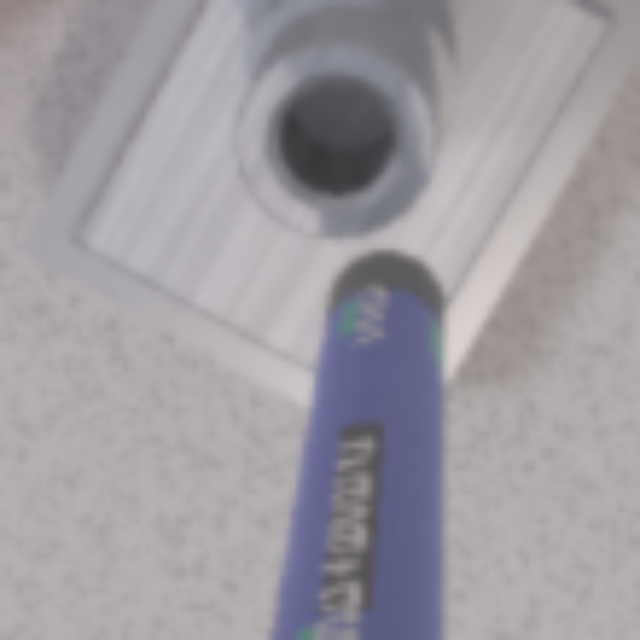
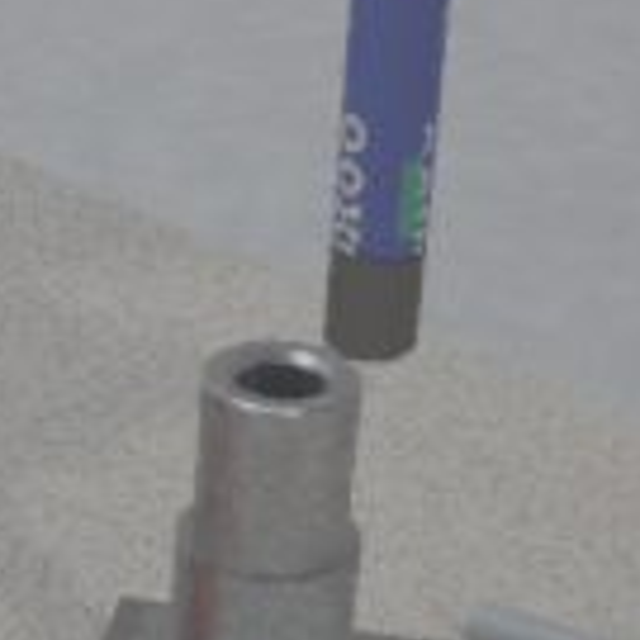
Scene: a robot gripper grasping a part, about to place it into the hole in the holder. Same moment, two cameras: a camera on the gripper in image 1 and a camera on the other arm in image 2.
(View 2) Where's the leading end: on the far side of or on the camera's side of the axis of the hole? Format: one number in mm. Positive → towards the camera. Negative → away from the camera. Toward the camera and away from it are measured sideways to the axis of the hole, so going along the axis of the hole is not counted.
10.2

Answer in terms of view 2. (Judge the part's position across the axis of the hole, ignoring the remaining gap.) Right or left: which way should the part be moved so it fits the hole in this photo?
left

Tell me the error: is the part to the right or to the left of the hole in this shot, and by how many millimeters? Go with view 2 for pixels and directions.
To the right, 10.0 millimeters

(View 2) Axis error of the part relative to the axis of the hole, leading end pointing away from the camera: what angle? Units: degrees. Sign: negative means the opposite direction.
0
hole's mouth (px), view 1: (336, 143)
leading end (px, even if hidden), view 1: (386, 302)
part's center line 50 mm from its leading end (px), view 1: (370, 493)
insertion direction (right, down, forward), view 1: [0.00, -0.06, 1.00]
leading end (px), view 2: (369, 346)
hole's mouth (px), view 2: (282, 373)
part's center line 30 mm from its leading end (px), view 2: (391, 101)
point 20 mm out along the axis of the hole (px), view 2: (294, 222)
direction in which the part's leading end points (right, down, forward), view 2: [-0.03, 0.94, 0.34]
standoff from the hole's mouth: 9.6 mm
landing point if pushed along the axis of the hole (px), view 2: (361, 419)
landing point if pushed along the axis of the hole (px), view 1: (389, 275)
